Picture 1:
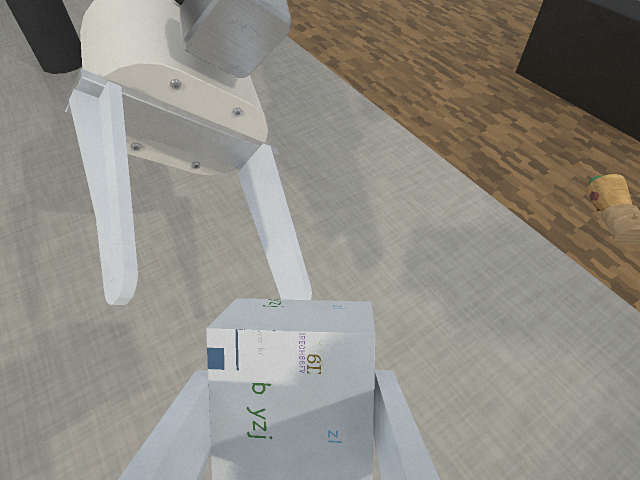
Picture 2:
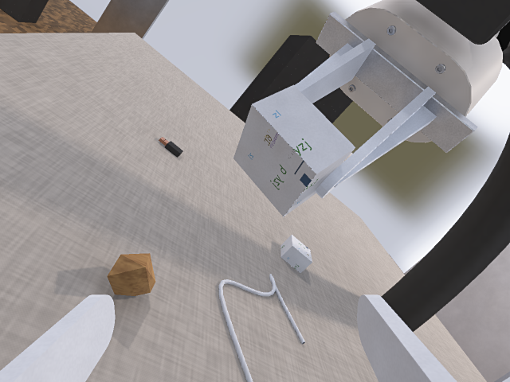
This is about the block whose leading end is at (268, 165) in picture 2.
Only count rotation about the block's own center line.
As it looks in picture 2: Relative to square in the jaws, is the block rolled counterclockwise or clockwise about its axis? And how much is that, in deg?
0°
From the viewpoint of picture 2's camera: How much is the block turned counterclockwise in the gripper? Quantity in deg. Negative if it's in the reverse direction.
0
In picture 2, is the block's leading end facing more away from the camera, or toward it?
toward
